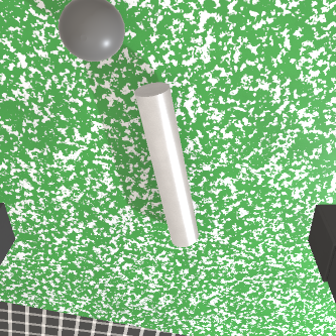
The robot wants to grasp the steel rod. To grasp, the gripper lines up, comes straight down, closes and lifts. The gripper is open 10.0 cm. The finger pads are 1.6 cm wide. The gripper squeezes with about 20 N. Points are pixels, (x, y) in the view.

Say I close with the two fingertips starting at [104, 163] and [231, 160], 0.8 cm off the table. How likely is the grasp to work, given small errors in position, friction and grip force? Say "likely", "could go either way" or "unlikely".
likely
